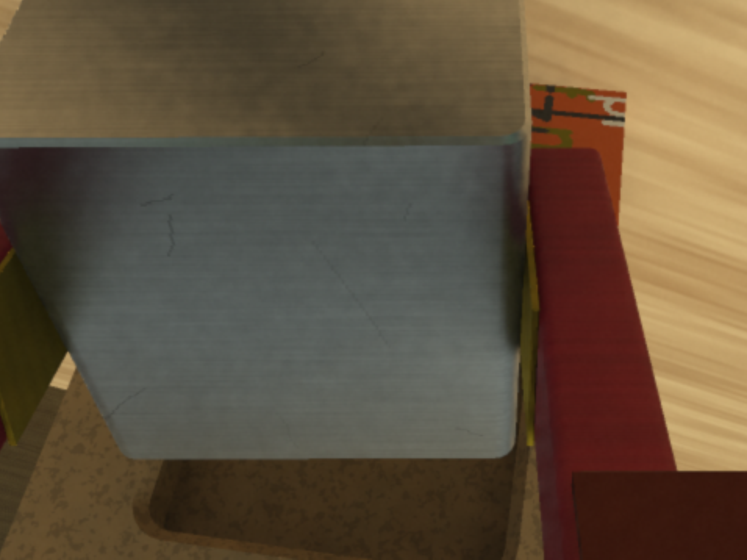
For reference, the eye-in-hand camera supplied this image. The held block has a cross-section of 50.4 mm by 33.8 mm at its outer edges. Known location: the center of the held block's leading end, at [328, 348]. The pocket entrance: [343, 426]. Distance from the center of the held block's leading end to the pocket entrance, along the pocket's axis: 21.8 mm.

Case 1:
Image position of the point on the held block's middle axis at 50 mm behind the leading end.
[274, 65]

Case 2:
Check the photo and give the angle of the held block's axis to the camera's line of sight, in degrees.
35°

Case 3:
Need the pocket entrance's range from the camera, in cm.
15.8 cm

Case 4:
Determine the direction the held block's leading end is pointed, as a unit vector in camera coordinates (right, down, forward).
[0.01, 0.69, 0.72]

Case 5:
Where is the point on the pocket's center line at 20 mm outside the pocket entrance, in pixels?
[326, 368]

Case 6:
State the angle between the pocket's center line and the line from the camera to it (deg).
24°

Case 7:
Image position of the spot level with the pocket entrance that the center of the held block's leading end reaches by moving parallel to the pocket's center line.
[347, 412]

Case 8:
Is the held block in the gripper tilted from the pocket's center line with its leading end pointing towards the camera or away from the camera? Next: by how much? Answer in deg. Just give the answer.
towards, 7°

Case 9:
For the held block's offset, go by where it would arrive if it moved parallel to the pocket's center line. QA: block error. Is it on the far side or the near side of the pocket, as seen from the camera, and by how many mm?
Far side, 2.0 mm

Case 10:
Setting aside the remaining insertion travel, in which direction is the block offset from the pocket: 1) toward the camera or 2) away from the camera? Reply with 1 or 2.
2

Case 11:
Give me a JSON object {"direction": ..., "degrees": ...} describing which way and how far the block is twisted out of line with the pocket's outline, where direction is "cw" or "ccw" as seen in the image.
{"direction": "ccw", "degrees": 8}

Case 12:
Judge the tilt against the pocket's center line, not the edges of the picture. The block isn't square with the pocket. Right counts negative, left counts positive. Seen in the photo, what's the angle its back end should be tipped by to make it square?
3°
